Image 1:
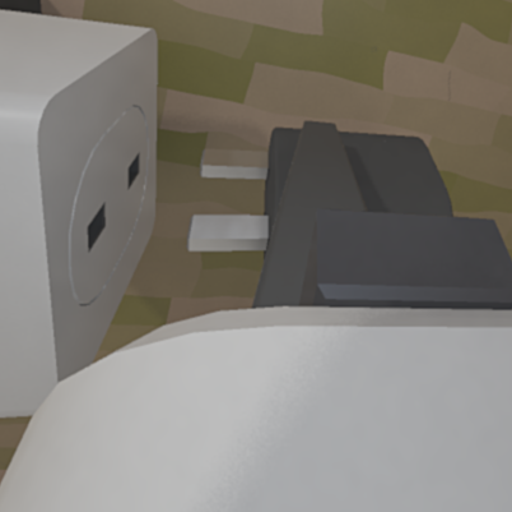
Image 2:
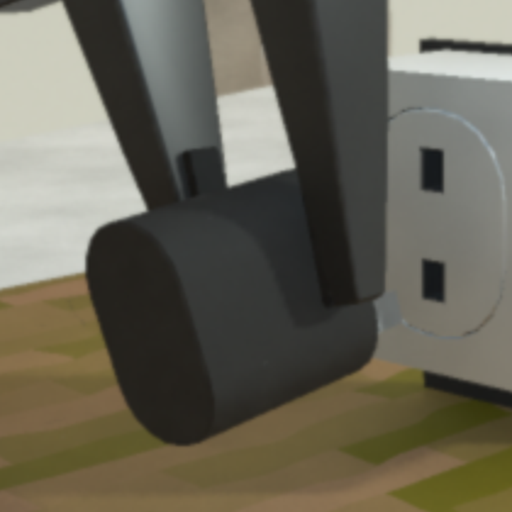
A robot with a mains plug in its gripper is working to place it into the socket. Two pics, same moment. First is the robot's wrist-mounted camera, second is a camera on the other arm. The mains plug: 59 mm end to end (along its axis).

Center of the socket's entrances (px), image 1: (117, 195)
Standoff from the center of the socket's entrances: 16 mm
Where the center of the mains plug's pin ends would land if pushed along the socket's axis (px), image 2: (432, 236)
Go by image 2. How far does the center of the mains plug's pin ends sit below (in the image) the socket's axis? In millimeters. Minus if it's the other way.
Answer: 2
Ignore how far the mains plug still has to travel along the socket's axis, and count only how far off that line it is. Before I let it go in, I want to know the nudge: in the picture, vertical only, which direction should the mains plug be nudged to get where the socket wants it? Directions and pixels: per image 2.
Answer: Up
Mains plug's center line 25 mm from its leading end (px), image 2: (289, 284)
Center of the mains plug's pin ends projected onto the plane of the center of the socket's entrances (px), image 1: (120, 191)
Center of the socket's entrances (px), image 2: (432, 226)
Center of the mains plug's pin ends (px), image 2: (380, 250)
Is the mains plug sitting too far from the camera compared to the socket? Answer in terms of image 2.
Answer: Yes
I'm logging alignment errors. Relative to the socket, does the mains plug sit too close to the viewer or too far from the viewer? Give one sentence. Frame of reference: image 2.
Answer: It sits too far from the viewer.
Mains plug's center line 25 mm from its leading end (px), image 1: (301, 196)
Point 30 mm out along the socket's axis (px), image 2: (331, 253)
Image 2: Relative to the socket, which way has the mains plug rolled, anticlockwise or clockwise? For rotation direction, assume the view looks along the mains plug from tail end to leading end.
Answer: Anticlockwise
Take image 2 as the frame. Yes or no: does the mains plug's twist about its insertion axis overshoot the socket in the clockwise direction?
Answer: No
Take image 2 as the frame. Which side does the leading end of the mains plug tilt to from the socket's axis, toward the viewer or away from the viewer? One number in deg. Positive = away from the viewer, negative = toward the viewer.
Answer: -2
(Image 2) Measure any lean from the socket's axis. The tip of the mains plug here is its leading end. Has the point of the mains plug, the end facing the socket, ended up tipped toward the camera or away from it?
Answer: Toward the camera
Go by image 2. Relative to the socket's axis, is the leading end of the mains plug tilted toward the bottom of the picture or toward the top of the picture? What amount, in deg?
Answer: Up, 3°
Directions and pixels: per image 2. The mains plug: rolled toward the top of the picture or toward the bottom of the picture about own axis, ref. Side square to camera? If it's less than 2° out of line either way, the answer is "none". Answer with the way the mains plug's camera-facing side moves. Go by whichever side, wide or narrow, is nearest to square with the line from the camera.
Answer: Down
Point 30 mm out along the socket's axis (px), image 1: (255, 201)
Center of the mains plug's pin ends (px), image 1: (195, 194)
